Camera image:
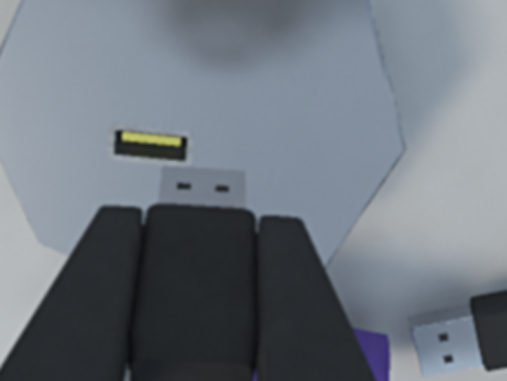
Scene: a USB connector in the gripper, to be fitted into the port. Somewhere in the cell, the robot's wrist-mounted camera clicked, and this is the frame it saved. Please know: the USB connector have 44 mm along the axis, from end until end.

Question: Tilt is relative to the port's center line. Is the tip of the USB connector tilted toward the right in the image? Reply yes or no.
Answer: no
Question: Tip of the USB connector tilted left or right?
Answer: Left
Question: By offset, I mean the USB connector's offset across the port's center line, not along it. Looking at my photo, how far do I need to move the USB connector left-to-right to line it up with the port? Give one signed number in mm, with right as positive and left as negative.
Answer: -9.0 mm
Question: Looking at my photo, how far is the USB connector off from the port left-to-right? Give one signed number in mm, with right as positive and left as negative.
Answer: +9.0 mm
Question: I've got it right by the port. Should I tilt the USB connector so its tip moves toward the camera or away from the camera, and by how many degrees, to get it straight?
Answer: Tip away from the camera, 2.1°
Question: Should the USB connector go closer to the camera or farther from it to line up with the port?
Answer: Farther
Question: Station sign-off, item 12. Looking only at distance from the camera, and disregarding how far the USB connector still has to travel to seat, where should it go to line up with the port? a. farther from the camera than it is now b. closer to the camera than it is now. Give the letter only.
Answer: a
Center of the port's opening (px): (150, 145)
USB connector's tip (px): (203, 180)
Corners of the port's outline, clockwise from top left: (114, 129), (187, 136), (186, 161), (113, 154)
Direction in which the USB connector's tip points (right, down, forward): [0.01, -0.54, 0.84]
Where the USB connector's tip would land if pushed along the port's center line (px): (213, 110)
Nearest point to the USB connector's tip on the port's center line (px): (132, 218)
